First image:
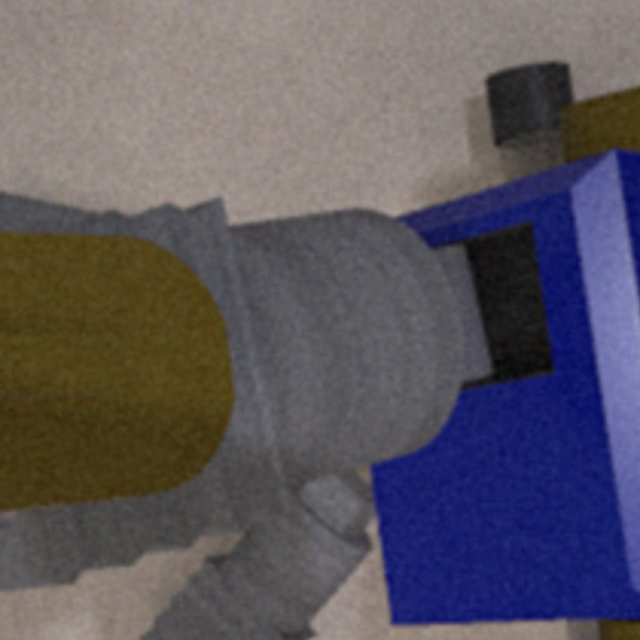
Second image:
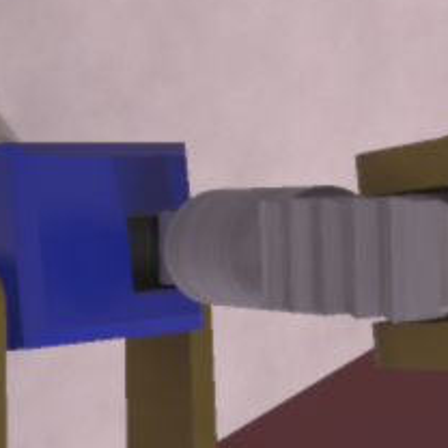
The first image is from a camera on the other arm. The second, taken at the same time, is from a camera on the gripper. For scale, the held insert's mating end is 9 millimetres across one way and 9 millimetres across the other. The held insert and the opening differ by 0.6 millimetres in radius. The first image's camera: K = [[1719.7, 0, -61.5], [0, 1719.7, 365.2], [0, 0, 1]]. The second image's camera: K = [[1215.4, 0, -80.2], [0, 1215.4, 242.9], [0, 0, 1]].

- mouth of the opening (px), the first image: [481, 310]
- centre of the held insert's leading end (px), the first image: [426, 320]
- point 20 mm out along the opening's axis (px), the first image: [275, 315]
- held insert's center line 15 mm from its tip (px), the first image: [288, 350]
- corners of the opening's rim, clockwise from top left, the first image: [417, 255], [529, 224], [551, 370], [437, 391]
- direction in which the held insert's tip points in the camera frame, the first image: [0.77, -0.14, 0.62]
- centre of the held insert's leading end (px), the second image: [186, 246]
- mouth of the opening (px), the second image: [159, 251]
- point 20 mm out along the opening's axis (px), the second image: [277, 237]
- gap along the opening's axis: 6 mm
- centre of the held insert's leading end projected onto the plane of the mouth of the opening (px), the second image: [156, 249]
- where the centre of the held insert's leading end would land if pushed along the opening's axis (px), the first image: [480, 319]
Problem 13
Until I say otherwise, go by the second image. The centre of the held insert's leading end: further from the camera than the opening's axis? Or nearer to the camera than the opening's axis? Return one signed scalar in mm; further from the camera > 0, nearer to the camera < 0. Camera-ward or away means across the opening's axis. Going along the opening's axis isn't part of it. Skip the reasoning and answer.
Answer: -1
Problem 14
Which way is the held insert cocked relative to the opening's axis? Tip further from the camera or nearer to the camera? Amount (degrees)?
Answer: further, 8 deg
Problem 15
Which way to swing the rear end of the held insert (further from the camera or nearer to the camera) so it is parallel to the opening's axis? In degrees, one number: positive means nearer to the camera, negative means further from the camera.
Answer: -8
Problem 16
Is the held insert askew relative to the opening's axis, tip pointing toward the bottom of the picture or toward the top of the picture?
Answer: up
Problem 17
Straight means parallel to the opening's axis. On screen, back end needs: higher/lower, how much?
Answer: Higher, 5°
